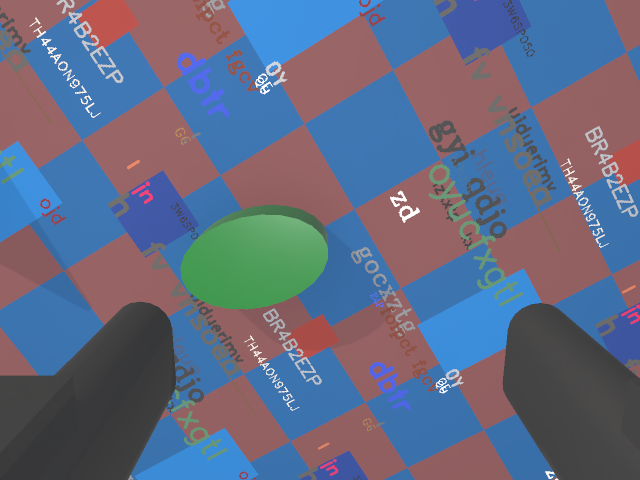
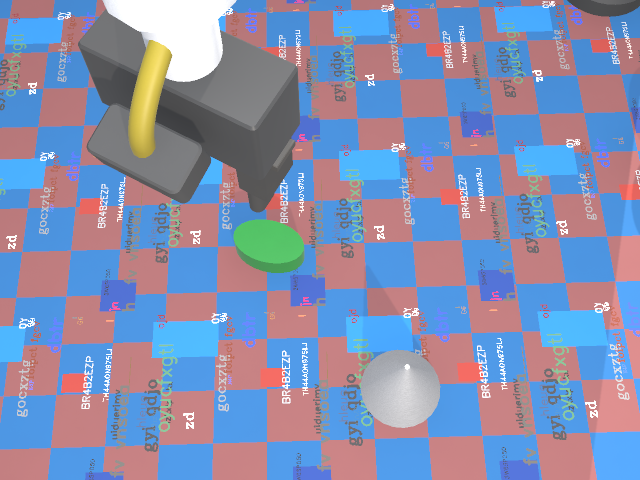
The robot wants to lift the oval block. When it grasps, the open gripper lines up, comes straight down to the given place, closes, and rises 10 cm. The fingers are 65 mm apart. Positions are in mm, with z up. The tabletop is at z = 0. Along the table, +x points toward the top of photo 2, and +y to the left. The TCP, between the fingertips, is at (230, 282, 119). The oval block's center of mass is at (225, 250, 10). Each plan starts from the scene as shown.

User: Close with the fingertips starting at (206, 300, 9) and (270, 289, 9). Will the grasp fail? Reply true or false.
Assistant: true

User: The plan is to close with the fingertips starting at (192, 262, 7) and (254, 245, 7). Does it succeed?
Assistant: Yes

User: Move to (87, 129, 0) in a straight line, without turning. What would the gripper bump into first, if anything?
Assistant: The solid steel cone
